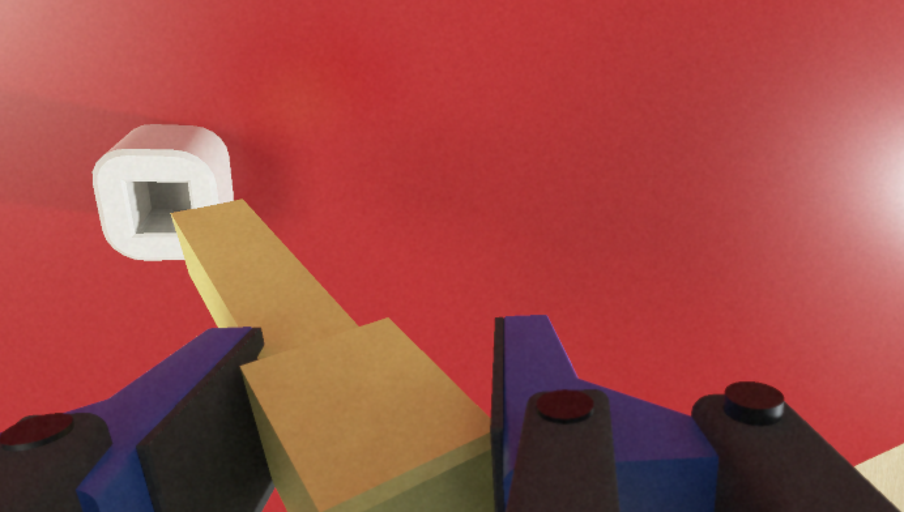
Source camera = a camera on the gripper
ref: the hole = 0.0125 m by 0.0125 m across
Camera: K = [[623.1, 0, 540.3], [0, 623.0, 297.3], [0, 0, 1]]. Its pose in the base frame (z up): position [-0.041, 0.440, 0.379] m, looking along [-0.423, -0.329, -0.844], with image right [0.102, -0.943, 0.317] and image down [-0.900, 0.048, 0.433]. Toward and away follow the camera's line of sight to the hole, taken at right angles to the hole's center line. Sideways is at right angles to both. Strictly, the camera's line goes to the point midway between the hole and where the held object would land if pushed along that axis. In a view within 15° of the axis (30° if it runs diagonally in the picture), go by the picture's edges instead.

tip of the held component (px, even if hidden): (214, 235)
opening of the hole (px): (160, 208)
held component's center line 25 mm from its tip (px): (250, 285)
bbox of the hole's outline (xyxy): [124, 182, 194, 234]
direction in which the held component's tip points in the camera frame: [-0.60, -0.40, 0.70]
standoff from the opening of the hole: 34.7 mm
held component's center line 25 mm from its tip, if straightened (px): (194, 290)
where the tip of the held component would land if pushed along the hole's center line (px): (233, 184)
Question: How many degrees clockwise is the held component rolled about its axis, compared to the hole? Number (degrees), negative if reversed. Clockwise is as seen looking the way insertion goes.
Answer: -7.0
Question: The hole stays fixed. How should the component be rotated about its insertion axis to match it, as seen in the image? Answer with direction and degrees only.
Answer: clockwise 7.0 degrees
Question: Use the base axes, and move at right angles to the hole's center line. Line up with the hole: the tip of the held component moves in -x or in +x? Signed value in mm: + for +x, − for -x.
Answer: -6.1
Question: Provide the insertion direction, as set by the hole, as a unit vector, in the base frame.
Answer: [0.00, 0.00, -1.00]
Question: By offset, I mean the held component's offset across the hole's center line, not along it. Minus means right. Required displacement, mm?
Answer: 10.9 mm
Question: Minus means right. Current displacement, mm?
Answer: -10.9 mm
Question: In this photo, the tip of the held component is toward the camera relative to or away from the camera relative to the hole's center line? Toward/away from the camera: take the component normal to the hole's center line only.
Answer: toward
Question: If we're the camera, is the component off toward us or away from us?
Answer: toward us
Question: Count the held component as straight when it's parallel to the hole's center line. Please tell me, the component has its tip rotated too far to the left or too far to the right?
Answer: Too far to the left.
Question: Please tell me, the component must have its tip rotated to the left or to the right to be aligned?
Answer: To the right.
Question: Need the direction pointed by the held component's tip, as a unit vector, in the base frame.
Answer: [0.00, 0.31, -0.95]
